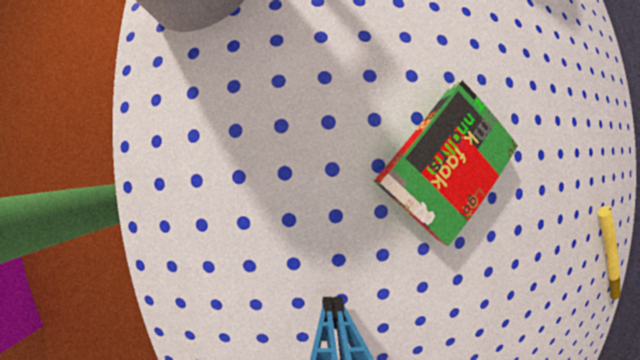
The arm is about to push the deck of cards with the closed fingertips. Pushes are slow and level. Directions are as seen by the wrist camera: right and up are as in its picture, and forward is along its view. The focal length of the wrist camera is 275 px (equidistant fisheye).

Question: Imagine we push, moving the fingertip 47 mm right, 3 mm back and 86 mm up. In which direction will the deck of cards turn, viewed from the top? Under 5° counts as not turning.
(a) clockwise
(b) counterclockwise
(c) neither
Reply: a

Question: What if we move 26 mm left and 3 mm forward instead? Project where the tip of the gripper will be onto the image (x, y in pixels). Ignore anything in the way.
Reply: (289, 300)

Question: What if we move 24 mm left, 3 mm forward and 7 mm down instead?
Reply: (293, 309)
